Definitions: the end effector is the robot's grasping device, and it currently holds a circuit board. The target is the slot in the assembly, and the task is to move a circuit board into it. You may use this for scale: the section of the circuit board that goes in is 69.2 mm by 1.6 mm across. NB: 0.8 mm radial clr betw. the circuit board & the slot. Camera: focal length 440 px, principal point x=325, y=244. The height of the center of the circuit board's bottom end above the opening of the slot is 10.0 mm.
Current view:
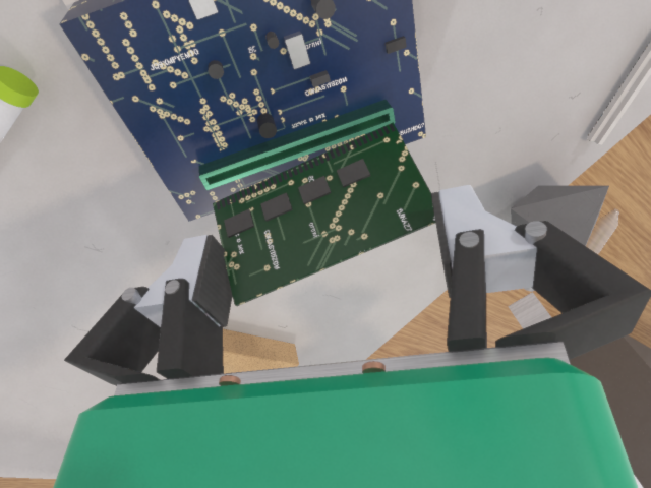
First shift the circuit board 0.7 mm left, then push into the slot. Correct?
No. That move goes the wrong way. Tilt the circuit board's rear end 16° towards the camera, pivoting on its leading end. Roll it 6° clockwise, as seen from its rear end. Shift the circuit board 0.7 mm right. Then guide it straight in.
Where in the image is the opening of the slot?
x=298, y=149
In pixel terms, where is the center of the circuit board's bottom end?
x=301, y=164
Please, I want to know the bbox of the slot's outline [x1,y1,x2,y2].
[205, 112, 390, 185]
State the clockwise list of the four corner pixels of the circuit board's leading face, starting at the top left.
x=215, y=201, x=389, y=123, x=389, y=126, x=217, y=203
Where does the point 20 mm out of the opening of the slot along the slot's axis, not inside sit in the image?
x=308, y=179
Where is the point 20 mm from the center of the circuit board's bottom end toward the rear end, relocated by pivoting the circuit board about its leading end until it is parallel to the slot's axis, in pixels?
x=312, y=198
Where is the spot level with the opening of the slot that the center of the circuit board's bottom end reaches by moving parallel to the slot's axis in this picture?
x=296, y=149
